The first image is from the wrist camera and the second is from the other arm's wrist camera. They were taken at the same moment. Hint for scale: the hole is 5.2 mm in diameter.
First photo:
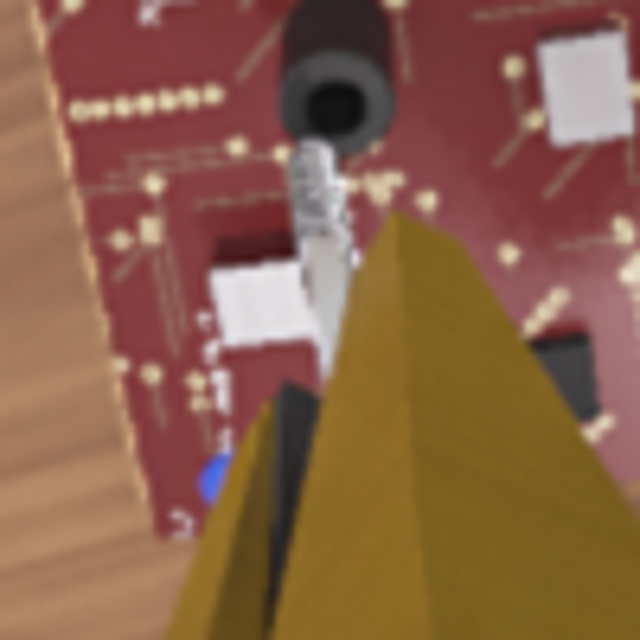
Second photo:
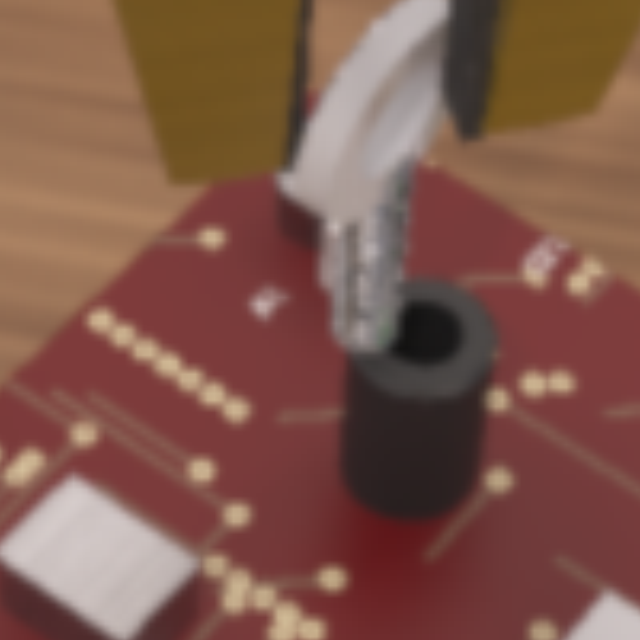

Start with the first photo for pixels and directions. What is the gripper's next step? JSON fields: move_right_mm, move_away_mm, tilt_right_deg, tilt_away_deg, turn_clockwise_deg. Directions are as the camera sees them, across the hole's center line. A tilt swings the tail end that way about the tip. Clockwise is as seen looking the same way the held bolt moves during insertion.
{"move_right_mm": 1.8, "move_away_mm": -3.5, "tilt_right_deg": -5, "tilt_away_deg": -5, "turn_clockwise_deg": 0}
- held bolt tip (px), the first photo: [312, 159]
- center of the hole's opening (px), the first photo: [336, 108]
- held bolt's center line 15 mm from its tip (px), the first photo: [327, 265]
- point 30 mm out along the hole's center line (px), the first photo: [335, 299]
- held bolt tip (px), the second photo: [363, 325]
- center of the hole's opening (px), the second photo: [423, 332]
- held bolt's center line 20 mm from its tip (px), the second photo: [381, 142]
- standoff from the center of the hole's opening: 2.1 mm
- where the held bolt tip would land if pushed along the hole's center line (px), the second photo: [362, 345]
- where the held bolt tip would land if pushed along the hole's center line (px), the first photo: [313, 147]
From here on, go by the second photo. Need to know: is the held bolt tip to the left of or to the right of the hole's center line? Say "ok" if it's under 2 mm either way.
left
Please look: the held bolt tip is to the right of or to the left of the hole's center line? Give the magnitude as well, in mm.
3.7 mm left
